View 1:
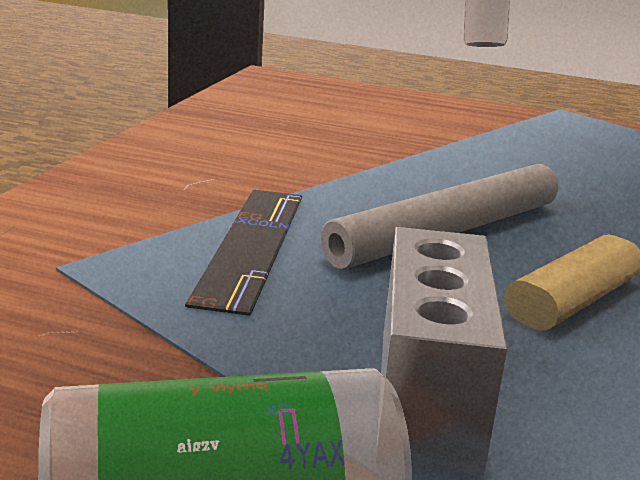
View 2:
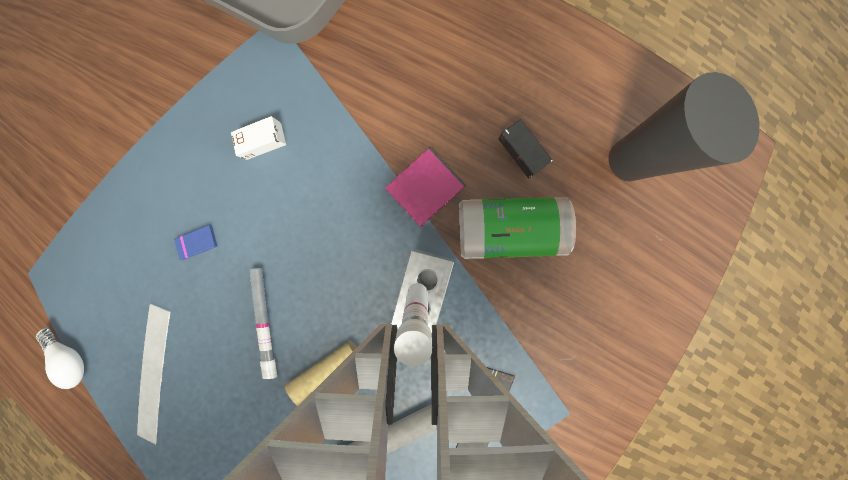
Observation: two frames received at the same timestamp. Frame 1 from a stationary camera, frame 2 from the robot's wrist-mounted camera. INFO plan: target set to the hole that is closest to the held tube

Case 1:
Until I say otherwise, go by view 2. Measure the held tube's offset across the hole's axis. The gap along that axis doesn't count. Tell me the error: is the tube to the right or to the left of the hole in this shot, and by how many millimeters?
To the left, 0.7 millimeters
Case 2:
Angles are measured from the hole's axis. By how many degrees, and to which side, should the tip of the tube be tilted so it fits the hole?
4° to the right
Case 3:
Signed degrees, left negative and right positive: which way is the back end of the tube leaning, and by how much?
+4°
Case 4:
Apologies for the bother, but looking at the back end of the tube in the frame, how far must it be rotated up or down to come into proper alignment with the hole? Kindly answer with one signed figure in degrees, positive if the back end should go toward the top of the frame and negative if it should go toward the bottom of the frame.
+5°
